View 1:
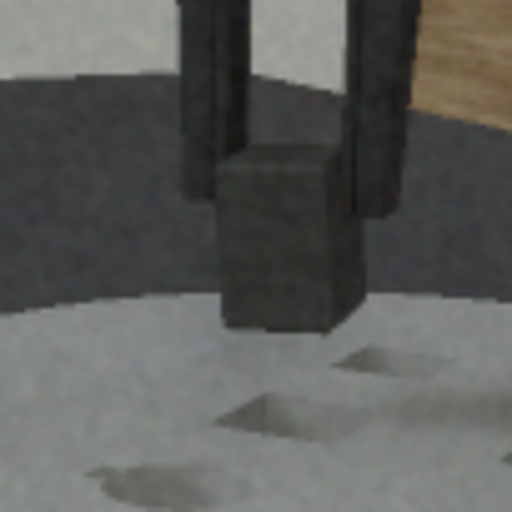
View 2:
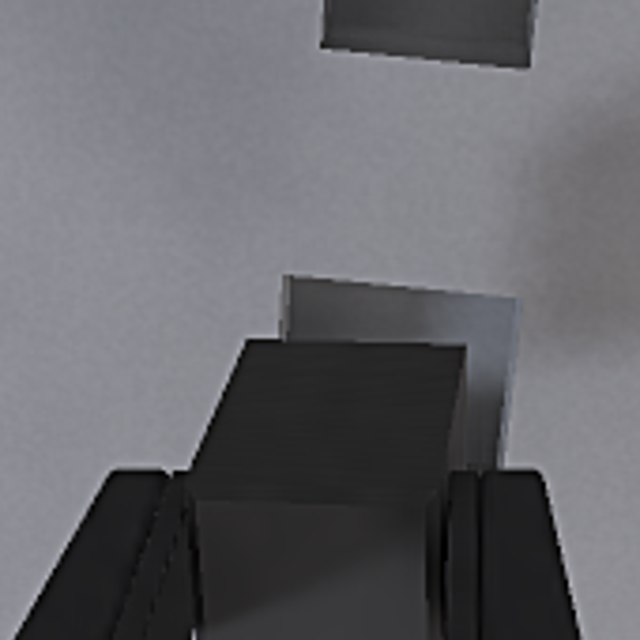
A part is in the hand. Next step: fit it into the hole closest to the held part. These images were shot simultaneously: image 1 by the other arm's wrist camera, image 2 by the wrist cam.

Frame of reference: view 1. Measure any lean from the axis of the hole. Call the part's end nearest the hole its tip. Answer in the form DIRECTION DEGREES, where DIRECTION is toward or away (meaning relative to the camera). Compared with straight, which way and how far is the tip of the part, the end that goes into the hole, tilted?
away 2
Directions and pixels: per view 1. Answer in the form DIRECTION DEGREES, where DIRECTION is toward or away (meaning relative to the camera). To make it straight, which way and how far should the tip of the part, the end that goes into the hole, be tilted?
toward 2
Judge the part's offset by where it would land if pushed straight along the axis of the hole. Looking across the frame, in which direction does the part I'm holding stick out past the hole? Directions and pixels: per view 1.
To the left.
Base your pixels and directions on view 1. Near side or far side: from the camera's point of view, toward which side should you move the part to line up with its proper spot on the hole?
Near side
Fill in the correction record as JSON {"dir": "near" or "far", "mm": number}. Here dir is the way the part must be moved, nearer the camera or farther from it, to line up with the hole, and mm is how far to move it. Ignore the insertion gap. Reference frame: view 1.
{"dir": "near", "mm": 3.1}
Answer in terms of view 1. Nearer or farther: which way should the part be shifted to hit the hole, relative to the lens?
Nearer
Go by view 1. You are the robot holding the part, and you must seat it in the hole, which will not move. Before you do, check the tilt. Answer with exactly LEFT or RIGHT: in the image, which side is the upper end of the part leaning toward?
LEFT
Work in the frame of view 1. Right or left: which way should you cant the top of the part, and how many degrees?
Right, 5 degrees
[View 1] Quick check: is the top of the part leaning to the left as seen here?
Yes.
